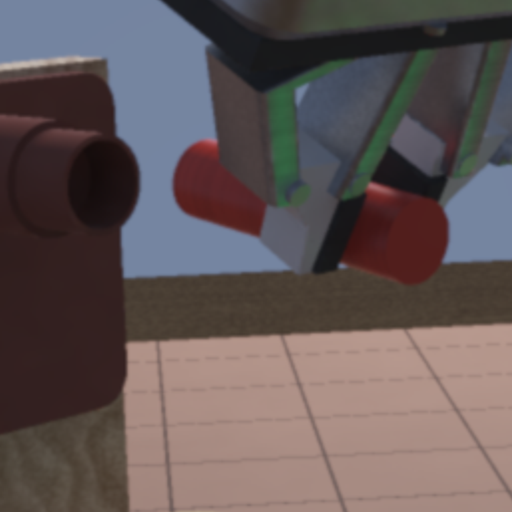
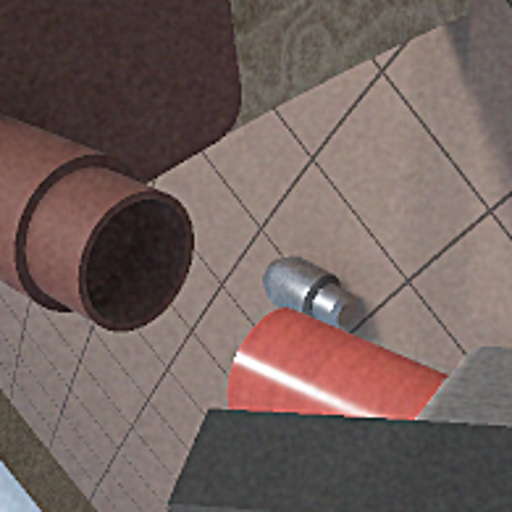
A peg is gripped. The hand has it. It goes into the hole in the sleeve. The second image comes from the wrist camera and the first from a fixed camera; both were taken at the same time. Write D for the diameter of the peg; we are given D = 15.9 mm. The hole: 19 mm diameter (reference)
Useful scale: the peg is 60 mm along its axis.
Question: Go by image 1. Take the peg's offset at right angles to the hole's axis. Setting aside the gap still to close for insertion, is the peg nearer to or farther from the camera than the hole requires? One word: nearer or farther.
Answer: nearer
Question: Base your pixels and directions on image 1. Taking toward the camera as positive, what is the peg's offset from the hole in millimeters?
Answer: 2.8 mm
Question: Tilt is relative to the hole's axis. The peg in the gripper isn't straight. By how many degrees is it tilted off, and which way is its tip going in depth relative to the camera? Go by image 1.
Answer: 3°, tip away from the camera
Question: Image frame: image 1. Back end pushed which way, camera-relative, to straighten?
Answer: Away from the camera.
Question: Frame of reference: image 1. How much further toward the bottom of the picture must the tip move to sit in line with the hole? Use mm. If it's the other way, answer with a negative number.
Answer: 3.4
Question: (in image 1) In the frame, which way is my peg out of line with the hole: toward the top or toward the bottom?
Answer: top
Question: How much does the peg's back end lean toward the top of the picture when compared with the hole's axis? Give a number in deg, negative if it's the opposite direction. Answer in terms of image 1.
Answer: -7
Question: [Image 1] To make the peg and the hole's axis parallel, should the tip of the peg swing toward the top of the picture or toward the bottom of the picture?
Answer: Down
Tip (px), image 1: [203, 178]
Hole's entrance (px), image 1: [102, 184]
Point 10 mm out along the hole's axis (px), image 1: [134, 188]
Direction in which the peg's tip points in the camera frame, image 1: [-0.65, -0.21, 0.72]
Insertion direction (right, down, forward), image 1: [-0.71, -0.10, 0.70]
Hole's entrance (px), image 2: [138, 262]
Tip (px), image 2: [268, 367]
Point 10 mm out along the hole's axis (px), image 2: [178, 282]
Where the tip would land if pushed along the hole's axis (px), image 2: [121, 287]
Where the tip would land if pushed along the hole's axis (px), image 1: [93, 167]
